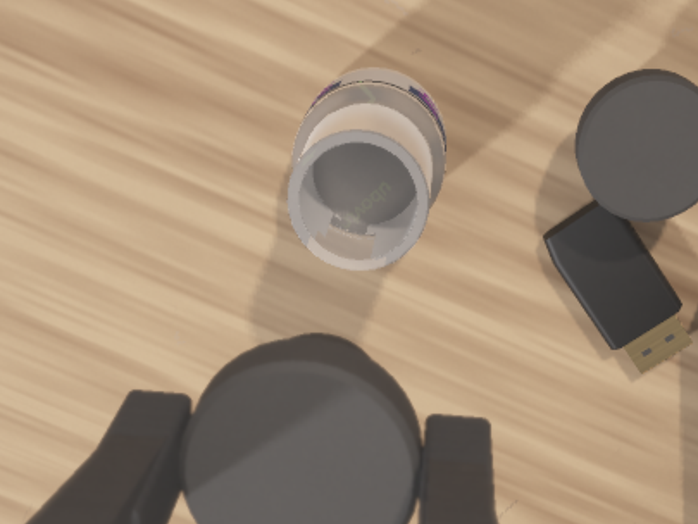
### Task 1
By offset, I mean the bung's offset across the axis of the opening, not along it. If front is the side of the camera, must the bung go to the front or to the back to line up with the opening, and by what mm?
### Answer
To the front, 9 mm.
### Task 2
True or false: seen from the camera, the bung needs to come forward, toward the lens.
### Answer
True
